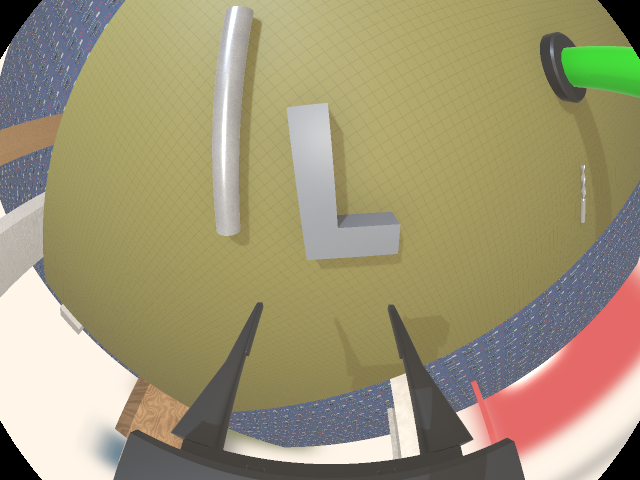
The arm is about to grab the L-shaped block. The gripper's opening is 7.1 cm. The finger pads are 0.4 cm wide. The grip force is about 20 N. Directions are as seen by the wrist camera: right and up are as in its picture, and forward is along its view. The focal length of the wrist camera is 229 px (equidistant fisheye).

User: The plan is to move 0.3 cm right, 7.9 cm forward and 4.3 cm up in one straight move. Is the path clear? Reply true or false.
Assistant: false

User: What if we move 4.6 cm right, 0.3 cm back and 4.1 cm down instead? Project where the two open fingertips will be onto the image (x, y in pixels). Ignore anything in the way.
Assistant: (342, 369) and (448, 359)

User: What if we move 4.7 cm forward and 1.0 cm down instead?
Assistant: (278, 300) and (369, 302)
